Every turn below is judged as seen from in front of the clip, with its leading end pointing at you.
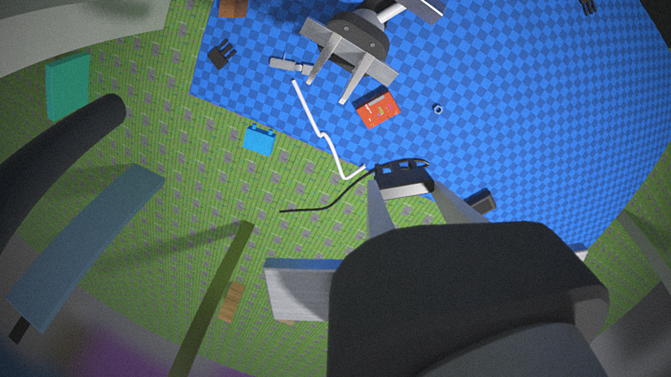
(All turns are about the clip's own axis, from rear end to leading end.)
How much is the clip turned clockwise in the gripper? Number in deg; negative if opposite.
10
